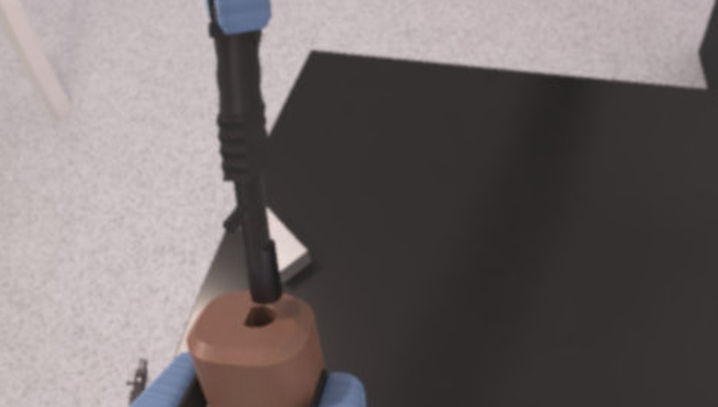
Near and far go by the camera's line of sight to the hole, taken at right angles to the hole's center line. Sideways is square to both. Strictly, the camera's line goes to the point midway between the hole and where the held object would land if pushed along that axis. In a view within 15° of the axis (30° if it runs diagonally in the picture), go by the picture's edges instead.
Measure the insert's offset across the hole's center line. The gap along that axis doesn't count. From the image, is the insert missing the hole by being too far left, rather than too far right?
No

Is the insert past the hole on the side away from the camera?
Yes

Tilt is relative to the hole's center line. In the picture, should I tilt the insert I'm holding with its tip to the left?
No

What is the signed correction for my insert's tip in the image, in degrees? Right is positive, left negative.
2.4°

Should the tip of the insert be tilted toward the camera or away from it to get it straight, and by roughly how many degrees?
Away from the camera, 2.1°

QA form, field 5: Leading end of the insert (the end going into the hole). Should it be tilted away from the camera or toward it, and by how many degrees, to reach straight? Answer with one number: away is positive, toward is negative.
2.1°
